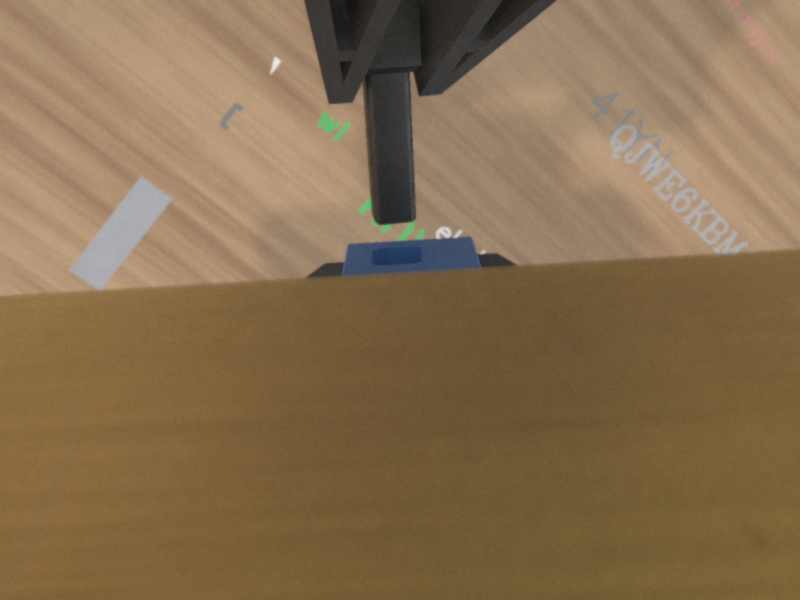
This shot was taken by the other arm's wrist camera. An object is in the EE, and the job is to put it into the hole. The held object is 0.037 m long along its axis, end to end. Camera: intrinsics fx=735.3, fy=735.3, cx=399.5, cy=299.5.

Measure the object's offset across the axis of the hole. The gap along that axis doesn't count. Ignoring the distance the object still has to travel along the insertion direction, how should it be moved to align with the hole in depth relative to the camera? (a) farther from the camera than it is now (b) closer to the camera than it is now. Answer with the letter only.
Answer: b
